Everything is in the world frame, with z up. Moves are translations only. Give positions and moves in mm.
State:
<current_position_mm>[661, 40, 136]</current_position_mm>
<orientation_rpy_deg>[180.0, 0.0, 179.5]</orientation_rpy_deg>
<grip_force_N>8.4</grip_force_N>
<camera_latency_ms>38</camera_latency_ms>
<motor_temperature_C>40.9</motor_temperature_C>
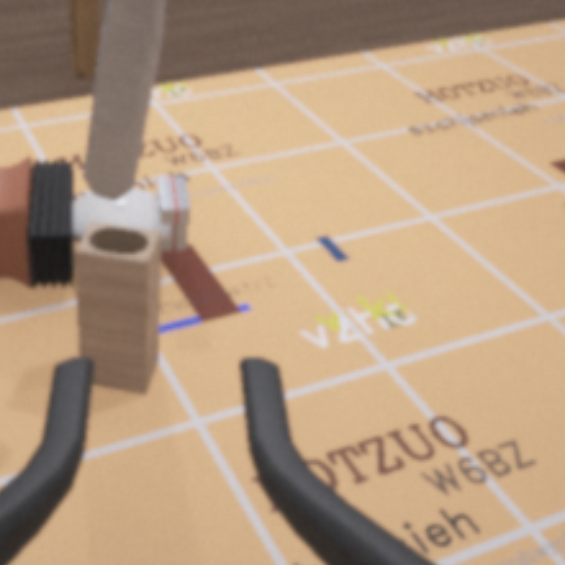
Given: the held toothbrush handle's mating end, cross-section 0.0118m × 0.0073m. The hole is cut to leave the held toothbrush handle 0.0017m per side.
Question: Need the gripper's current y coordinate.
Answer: 40 mm
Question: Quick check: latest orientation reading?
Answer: [180.0, 0.0, 179.5]
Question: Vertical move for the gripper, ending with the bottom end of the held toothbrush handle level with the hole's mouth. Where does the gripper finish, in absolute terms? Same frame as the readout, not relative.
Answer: [661, 40, 114]
